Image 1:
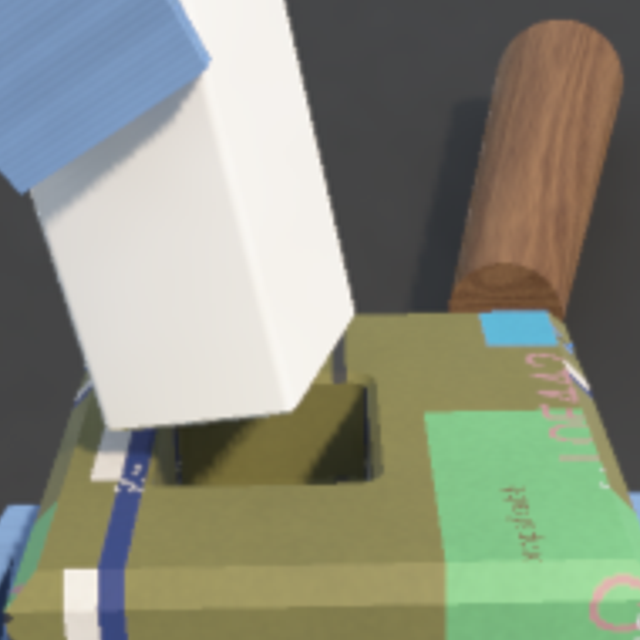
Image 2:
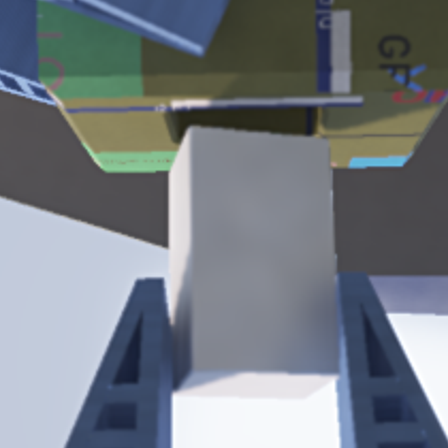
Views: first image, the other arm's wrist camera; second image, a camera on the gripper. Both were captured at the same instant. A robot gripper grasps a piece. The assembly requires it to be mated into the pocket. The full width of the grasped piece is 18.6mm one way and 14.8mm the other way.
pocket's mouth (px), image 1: [265, 425]
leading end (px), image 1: [236, 371]
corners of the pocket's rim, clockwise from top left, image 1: [171, 378], [367, 374], [374, 479], [148, 483]
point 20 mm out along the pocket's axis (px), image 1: [254, 166]
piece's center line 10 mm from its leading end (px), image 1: [202, 245]
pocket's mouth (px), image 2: [246, 127]
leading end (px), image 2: [246, 156]
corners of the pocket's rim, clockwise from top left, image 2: [167, 111], [325, 108], [317, 141], [177, 144]
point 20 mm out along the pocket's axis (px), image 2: [249, 273]
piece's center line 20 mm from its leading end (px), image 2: [250, 299]
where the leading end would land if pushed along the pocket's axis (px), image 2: [246, 122]
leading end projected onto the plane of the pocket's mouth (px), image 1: [239, 426]
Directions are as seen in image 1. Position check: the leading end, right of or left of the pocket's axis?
left
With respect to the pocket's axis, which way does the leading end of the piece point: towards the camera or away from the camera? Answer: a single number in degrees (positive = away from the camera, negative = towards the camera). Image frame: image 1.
-1
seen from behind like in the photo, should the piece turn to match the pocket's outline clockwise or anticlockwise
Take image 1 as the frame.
anticlockwise
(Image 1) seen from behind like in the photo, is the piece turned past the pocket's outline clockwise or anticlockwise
clockwise
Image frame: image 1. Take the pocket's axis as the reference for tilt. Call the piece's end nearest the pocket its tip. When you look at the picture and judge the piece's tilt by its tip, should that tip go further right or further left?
The tip should go further left.
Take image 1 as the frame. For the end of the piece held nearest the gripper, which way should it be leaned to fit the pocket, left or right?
right
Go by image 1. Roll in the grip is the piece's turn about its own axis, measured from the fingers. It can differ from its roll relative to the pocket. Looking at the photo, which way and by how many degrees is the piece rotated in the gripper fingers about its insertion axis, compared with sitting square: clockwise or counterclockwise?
clockwise, 15°
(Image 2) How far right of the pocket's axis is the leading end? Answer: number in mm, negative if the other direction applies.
0.0
